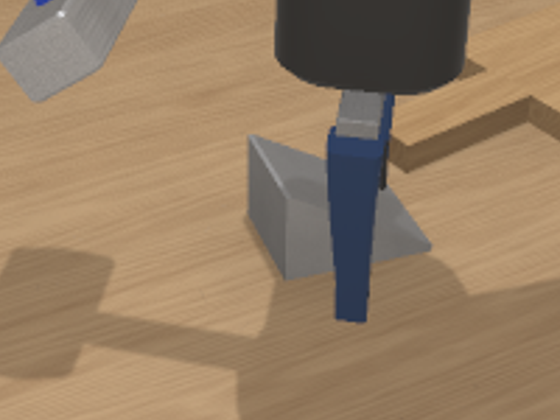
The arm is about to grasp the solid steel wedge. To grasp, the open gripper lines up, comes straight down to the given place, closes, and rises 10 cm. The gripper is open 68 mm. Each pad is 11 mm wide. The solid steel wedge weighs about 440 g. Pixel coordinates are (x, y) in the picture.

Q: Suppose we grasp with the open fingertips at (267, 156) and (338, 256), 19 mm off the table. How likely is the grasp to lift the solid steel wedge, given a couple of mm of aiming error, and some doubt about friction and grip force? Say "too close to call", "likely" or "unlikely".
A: likely
